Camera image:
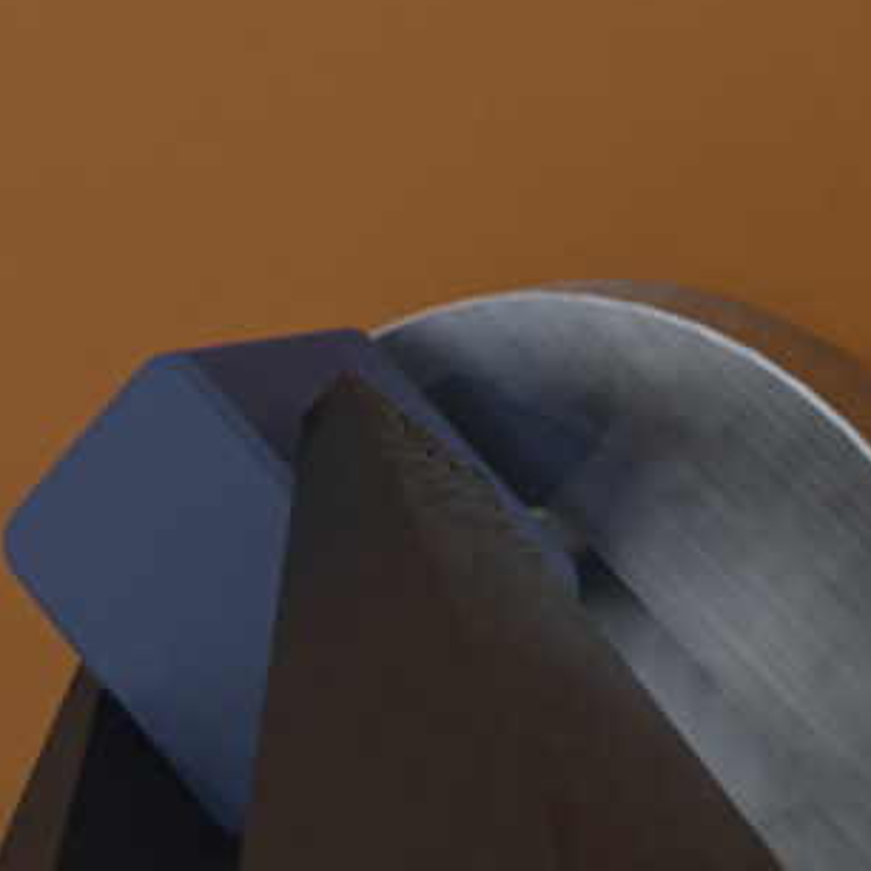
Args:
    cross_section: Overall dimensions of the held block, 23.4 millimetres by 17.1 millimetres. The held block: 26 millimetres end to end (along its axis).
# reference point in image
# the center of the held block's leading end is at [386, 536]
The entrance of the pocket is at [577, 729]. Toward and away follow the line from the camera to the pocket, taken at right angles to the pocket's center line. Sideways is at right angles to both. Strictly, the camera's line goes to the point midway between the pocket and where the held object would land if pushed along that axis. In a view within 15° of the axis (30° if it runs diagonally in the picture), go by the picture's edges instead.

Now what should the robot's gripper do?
Shift the held block 16 mm down in the image and 4 mm closer to the camera. Then slide it straight in.
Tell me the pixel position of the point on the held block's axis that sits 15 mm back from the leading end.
[287, 568]
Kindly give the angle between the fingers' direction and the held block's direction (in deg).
33
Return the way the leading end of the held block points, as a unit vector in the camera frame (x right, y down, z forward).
[0.42, 0.12, 0.90]
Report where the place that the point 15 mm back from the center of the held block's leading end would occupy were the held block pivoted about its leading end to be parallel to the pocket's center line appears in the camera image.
[295, 572]
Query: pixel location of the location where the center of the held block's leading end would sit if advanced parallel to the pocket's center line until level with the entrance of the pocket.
[407, 527]
